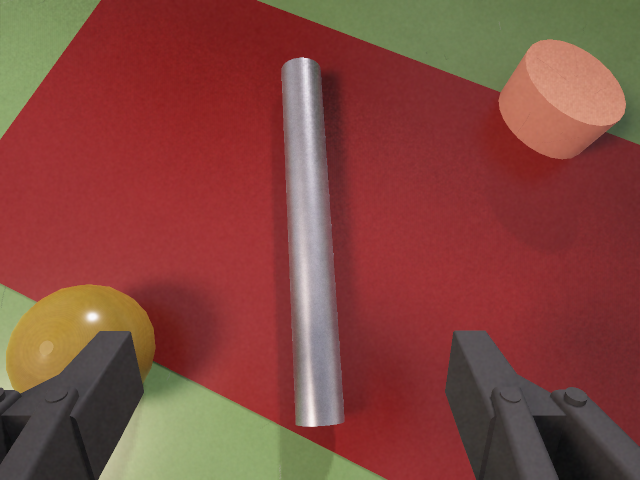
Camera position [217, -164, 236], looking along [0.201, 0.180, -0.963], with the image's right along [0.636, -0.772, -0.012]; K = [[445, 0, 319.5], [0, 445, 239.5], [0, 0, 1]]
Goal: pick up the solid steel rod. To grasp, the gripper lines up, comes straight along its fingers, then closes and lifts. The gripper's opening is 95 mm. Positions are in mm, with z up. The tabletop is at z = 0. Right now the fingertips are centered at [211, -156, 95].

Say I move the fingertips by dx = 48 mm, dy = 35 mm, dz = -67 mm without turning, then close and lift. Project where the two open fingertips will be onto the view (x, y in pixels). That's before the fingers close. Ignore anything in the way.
[215, 237] and [410, 236]

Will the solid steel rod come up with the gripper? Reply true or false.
false

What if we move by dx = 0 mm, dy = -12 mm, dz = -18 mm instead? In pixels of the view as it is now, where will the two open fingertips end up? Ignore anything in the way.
[185, 387] and [464, 387]

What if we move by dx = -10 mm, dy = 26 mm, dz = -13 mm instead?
[80, 336] and [359, 335]

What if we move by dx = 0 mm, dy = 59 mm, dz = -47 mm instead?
[87, 274] and [307, 273]

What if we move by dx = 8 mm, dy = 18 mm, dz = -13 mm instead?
[133, 312] and [409, 311]

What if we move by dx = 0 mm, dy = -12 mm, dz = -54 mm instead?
[210, 383] and [438, 383]

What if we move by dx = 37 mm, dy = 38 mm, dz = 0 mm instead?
[138, 201] and [419, 199]
